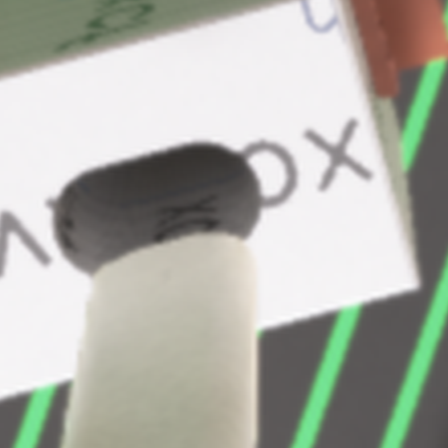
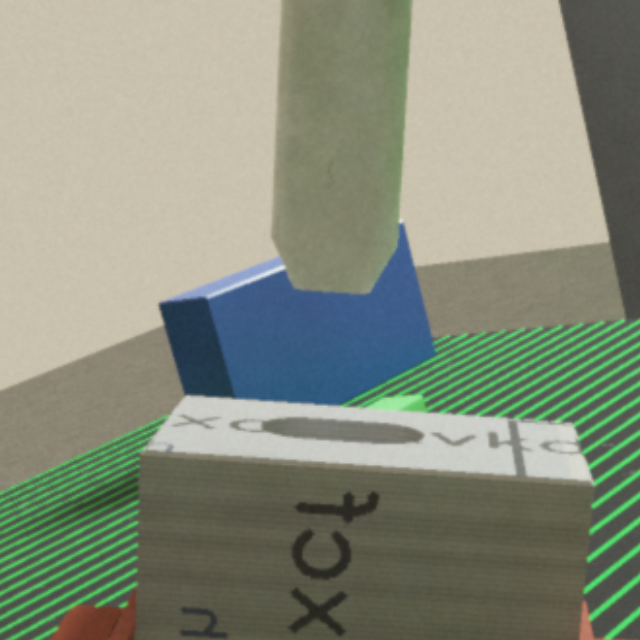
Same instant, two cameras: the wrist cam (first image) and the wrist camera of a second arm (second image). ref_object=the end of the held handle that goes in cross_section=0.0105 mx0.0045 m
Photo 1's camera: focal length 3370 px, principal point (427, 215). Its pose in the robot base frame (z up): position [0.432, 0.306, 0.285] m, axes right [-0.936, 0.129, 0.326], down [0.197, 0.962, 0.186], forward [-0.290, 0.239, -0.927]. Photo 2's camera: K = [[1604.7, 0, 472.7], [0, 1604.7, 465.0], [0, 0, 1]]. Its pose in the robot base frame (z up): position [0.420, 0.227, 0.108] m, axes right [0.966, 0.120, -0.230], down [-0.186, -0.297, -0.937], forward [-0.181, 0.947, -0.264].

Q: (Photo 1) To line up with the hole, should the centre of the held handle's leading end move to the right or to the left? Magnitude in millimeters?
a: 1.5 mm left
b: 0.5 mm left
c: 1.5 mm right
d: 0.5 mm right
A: a
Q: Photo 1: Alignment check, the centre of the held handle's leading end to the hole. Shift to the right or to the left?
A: left
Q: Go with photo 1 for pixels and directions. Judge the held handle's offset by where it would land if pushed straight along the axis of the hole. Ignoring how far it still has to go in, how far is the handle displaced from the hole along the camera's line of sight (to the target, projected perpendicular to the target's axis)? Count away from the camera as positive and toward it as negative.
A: -0.6 mm
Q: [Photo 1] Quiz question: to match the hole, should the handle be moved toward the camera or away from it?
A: Away from it
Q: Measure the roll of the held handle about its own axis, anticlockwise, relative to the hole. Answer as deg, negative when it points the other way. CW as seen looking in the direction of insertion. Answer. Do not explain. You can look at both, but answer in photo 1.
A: 0
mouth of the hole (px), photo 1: (157, 211)
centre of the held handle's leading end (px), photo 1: (175, 261)
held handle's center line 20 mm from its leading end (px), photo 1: (164, 373)
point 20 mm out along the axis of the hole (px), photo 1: (145, 311)
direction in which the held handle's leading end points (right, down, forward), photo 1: [-0.04, -0.30, 0.95]
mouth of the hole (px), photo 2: (342, 430)
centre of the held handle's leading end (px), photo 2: (331, 289)
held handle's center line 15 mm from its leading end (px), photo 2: (341, 104)
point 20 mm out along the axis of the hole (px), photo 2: (356, 192)
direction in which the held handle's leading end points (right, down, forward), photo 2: [-0.07, 0.97, 0.24]
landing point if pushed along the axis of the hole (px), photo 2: (323, 429)
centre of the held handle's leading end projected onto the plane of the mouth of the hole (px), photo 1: (180, 205)
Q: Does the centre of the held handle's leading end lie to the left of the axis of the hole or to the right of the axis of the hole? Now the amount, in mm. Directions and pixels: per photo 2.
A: 1.6 mm left
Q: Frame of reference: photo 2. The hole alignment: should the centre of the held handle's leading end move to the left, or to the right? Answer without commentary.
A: right
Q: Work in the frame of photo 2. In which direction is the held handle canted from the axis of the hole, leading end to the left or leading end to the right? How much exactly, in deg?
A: 0°
